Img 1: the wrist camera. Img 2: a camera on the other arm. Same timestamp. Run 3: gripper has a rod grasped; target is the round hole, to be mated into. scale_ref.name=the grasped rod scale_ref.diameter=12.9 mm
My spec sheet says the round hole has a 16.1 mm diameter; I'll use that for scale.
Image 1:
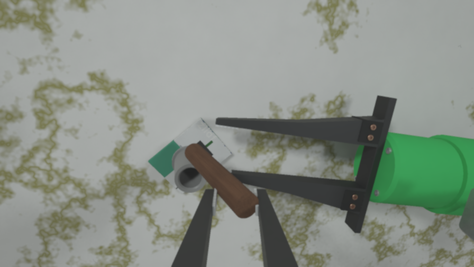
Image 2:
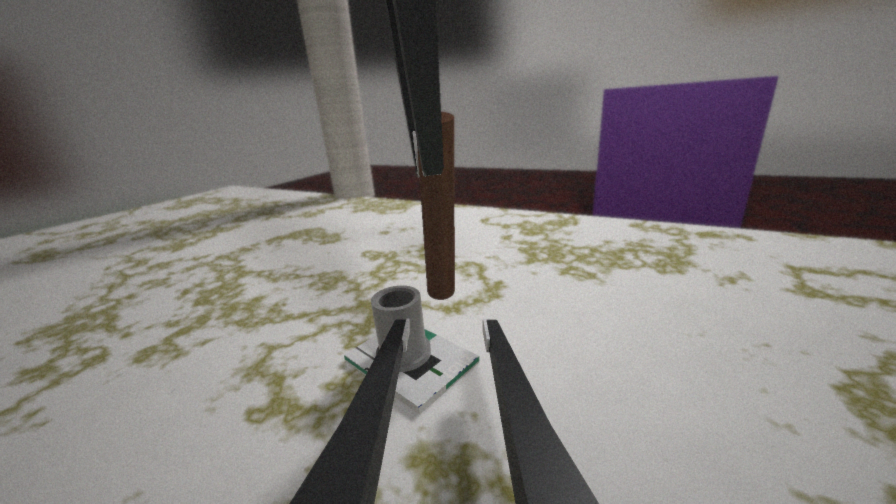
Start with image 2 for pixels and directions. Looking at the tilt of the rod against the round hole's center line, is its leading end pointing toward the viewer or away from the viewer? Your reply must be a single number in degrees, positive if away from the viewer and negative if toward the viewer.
15
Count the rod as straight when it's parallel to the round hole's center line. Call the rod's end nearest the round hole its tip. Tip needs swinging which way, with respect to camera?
Toward the camera.
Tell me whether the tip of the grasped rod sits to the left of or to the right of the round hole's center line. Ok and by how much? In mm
21.1 mm right
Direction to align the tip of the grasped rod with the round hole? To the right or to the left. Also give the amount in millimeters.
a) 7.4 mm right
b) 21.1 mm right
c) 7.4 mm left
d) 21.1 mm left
d
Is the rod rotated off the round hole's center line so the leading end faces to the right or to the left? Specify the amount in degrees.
1 degree left
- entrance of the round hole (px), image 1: (190, 178)
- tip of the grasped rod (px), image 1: (193, 152)
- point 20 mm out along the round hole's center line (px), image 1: (192, 192)
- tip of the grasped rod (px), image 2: (441, 290)
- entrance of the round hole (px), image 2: (395, 297)
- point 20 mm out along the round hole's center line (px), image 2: (389, 257)
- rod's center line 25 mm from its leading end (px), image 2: (439, 246)
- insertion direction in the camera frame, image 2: [0.07, 0.92, 0.39]
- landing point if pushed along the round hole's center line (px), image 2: (441, 293)
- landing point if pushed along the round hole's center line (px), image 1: (193, 151)
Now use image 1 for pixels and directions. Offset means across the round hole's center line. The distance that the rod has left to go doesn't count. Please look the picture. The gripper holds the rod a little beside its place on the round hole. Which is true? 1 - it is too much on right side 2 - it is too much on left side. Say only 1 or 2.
1
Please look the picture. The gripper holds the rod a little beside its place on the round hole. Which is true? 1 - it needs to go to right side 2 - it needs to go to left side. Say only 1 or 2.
2
